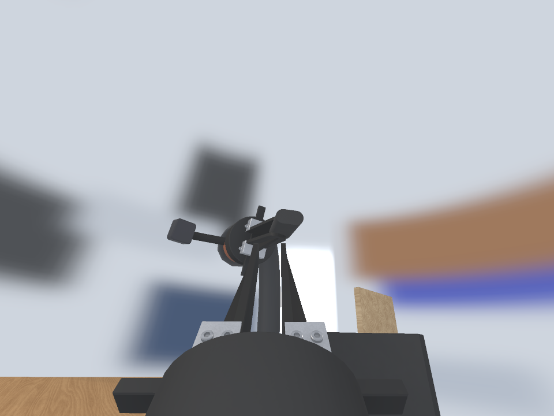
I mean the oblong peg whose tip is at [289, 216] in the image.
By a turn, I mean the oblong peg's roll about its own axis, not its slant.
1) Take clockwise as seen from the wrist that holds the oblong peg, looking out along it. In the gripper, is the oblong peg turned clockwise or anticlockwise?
clockwise

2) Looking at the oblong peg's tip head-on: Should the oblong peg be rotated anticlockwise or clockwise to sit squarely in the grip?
clockwise

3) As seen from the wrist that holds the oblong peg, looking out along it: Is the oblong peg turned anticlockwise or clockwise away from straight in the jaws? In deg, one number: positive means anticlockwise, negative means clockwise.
-6
